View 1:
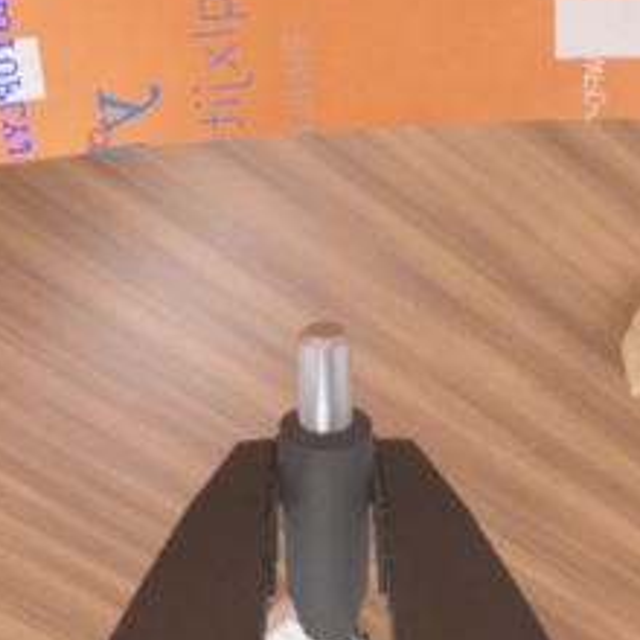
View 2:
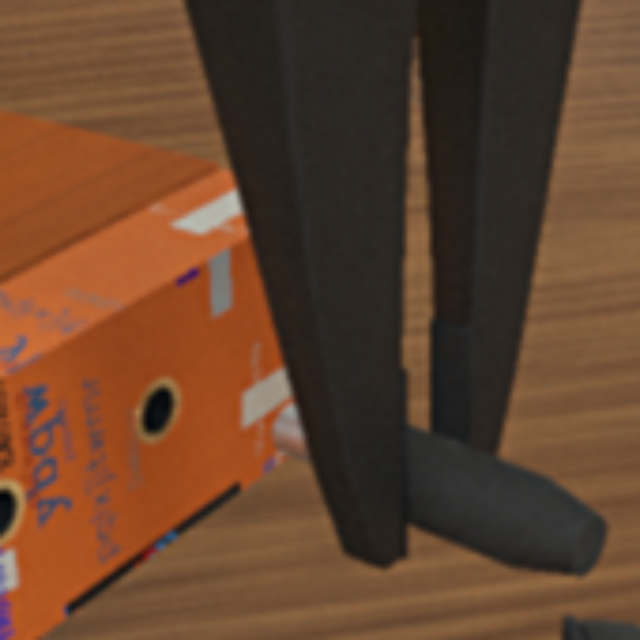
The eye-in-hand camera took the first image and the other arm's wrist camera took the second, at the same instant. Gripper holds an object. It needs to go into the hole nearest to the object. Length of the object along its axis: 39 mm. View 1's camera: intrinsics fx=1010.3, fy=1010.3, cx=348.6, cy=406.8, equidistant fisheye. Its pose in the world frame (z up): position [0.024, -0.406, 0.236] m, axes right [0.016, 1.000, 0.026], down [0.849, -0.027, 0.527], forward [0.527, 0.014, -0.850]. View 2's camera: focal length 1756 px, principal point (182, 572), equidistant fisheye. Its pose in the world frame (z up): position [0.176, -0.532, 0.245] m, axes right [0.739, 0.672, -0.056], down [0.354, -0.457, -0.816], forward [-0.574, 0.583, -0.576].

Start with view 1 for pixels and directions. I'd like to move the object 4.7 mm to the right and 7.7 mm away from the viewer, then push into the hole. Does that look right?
No. Swing the object's back end 3.9° to the right, pivoting on its tip. Then make that move, and slide it straight in.
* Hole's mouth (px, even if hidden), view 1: (355, 84)
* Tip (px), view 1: (324, 329)
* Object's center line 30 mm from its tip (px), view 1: (327, 567)
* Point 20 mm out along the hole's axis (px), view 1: (367, 271)
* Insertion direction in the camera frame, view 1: [-0.06, -0.85, -0.53]
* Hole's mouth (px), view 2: (157, 410)
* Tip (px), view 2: (283, 425)
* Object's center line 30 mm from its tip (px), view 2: (512, 515)
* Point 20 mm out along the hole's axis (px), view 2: (292, 460)
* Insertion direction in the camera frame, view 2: [-0.77, -0.33, 0.55]
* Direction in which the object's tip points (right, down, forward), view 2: [-0.72, -0.34, 0.60]
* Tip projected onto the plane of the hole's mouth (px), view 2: (127, 370)
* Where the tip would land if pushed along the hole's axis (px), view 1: (306, 107)
